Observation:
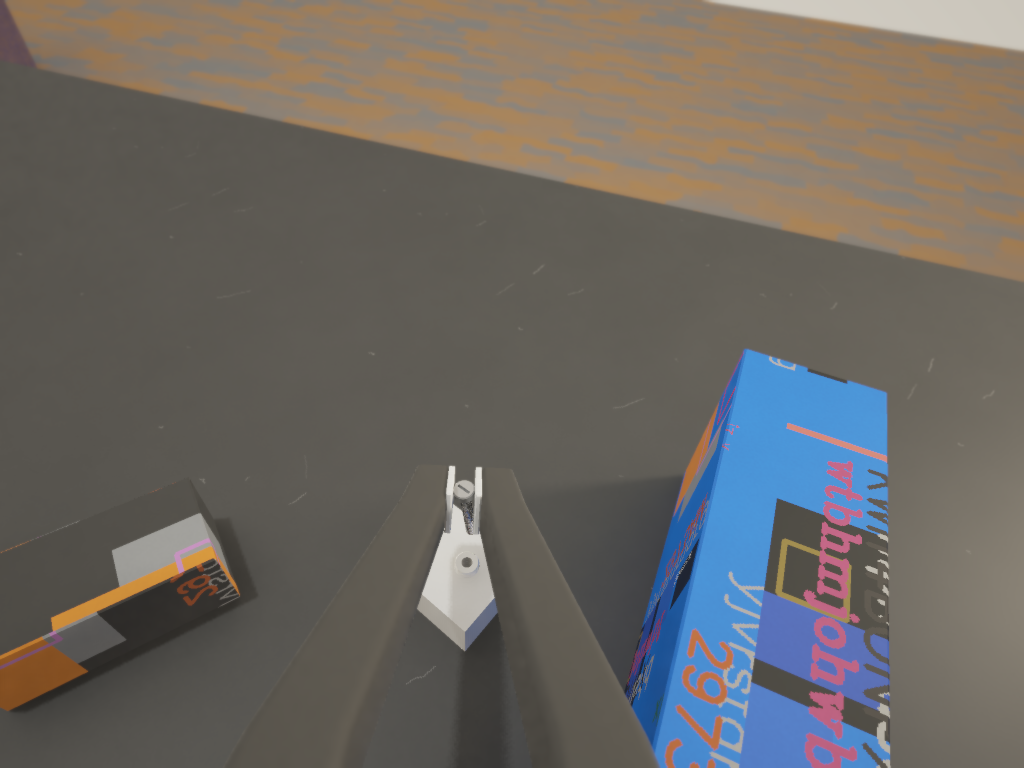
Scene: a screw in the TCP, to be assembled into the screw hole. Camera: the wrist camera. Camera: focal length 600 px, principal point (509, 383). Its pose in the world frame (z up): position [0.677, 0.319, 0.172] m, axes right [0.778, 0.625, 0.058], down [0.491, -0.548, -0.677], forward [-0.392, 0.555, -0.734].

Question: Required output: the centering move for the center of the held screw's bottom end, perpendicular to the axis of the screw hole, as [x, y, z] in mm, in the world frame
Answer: [-1.6, 0.1, 0.0]
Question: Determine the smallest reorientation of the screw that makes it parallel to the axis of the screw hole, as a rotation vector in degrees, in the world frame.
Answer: [-4, 4, 0]
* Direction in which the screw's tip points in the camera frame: [0.04, 0.68, 0.74]
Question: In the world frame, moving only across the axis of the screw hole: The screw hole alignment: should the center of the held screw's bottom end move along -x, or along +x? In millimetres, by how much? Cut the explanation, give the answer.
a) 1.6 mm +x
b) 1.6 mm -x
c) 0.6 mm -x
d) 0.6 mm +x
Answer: b
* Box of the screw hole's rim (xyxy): [461, 557, 472, 567]
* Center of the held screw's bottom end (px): (471, 530)
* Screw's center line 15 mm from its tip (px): (466, 502)
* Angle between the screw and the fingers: 58°
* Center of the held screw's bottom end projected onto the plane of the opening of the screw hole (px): (470, 565)
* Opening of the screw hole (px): (466, 562)
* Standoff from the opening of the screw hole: 21.7 mm
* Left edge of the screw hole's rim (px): (461, 562)
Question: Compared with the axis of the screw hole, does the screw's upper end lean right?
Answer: No
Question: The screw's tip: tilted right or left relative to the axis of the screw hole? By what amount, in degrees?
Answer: 6° right
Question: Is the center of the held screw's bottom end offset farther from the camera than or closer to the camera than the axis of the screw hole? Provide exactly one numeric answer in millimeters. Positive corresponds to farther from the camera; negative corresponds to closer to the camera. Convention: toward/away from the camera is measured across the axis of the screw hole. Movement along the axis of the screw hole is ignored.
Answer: -1.1
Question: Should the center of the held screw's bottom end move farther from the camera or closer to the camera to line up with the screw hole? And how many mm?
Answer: 1.1 mm farther
